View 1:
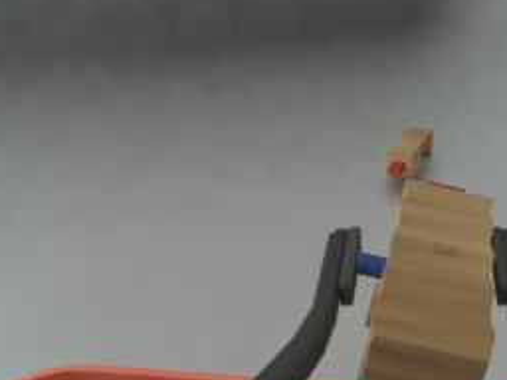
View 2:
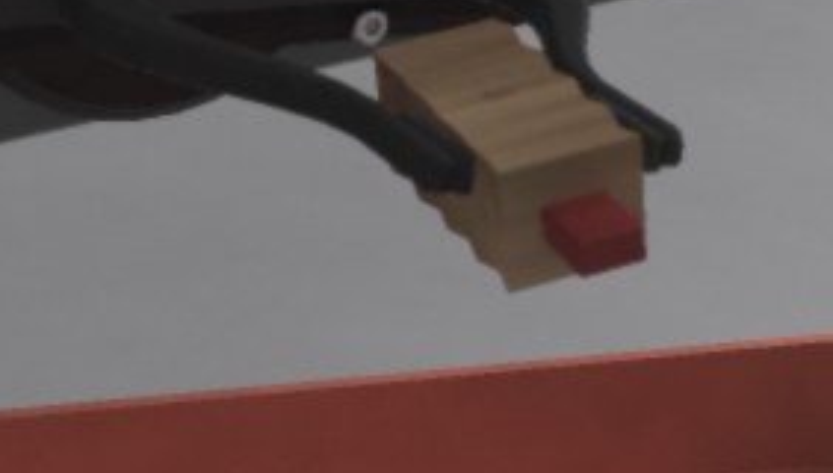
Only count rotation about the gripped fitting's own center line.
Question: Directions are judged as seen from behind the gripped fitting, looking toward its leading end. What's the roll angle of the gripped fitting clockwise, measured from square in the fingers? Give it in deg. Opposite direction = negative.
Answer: 12
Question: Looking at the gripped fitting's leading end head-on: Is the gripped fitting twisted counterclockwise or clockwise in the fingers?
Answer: counterclockwise
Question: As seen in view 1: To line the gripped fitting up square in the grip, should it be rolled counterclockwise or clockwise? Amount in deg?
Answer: counterclockwise, 12°
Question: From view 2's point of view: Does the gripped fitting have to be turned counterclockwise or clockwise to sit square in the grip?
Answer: clockwise
